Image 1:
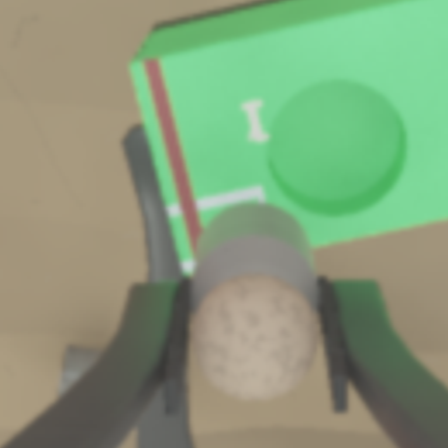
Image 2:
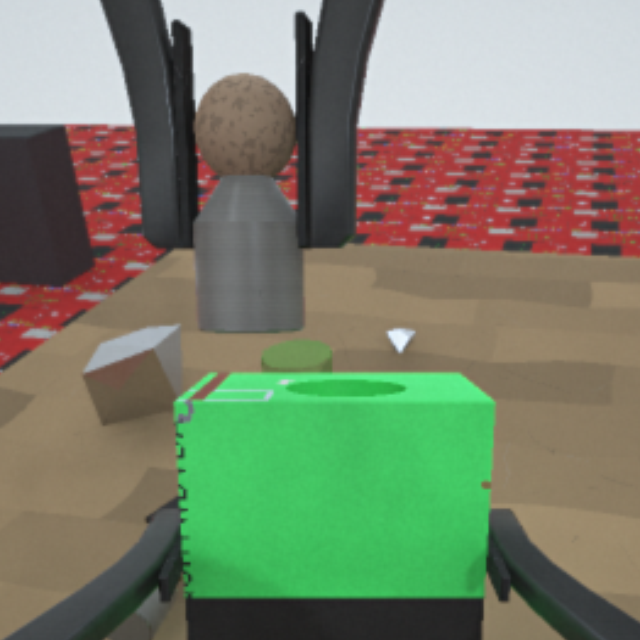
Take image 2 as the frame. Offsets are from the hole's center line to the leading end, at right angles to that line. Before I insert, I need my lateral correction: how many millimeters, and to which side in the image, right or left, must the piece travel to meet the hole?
16.9 mm, right
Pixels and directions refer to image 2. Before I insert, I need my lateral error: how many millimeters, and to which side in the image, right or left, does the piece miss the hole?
16.9 mm, left
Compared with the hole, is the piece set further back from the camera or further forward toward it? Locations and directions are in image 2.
Further forward
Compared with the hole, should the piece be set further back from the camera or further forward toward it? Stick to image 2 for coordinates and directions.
Further back
